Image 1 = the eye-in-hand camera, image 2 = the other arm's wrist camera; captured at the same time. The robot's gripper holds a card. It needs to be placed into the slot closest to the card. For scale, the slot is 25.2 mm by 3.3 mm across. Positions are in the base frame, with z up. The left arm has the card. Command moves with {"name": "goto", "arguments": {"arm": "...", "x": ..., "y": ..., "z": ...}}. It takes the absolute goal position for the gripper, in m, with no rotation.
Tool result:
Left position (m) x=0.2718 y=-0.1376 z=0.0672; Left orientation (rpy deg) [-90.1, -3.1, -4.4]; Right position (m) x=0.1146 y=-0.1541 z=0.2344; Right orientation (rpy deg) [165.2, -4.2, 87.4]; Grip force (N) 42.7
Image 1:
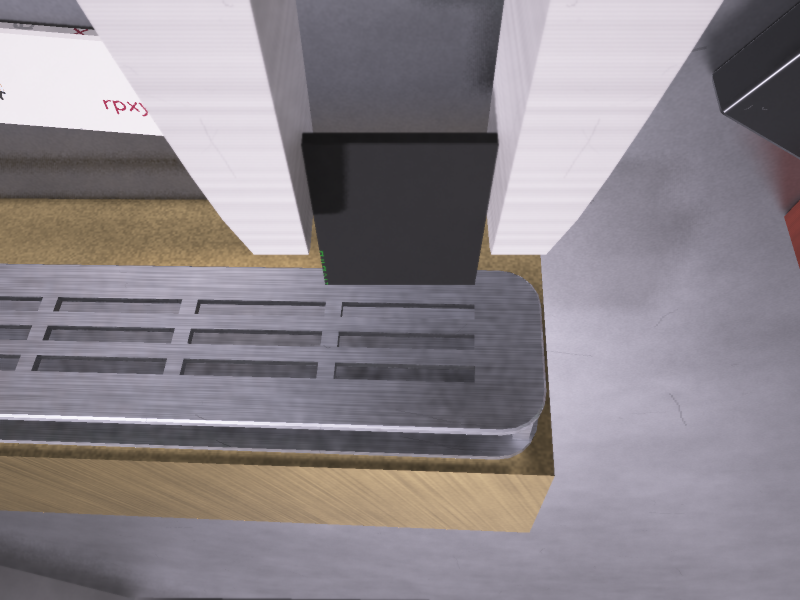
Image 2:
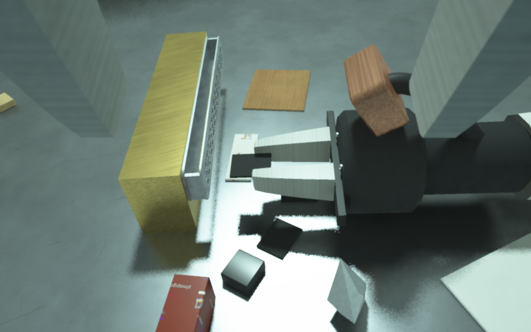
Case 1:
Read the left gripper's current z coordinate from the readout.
0.0672 m
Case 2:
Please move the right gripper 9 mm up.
{"name": "goto", "arguments": {"arm": "right", "x": 0.1146, "y": -0.1541, "z": 0.2434}}
